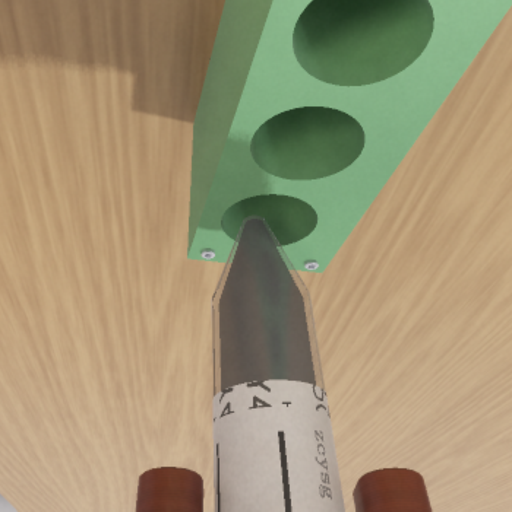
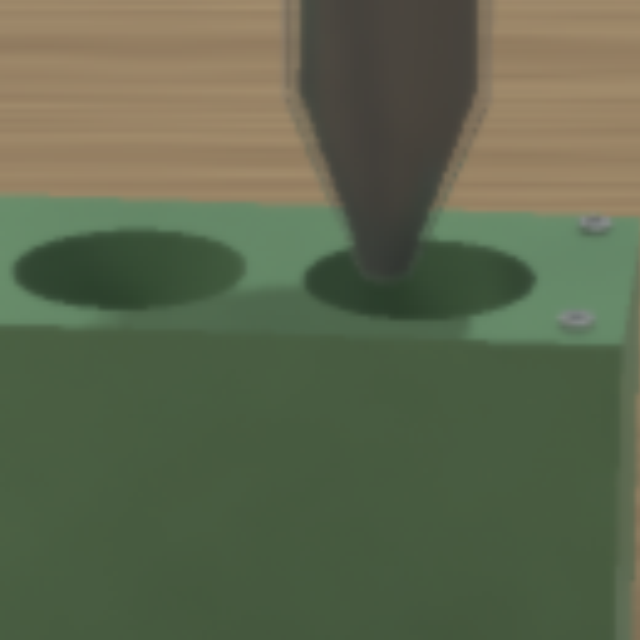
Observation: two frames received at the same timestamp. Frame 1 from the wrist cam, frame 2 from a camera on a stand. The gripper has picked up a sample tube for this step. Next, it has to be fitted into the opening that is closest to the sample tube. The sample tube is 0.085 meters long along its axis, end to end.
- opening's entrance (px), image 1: [269, 222]
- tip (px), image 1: [254, 221]
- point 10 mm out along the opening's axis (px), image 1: [271, 255]
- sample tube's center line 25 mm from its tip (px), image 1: [262, 315]
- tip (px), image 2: [386, 274]
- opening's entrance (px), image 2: [419, 278]
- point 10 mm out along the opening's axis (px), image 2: [420, 197]
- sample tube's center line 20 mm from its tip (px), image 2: [387, 106]
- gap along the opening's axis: 0.24 cm
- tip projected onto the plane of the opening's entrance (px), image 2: [385, 293]
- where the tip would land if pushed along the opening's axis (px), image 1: [253, 213]
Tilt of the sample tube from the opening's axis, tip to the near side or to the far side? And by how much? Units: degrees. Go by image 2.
1° to the near side
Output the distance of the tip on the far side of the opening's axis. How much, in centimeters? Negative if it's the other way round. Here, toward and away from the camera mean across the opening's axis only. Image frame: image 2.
-0.50
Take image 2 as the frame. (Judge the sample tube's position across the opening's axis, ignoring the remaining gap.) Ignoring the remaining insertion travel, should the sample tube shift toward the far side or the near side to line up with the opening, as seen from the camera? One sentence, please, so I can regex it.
It should shift toward the far side.
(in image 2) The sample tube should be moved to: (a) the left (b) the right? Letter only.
b
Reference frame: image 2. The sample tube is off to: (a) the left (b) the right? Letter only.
a
